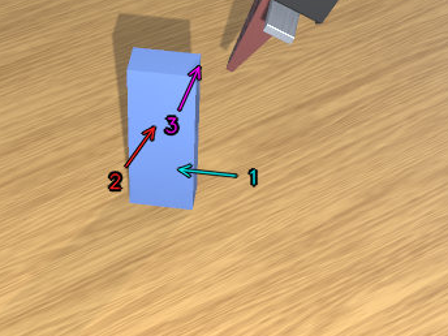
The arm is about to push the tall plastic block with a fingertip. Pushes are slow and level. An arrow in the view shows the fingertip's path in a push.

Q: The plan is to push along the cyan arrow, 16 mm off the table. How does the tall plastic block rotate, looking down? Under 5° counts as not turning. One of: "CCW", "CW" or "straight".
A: CCW
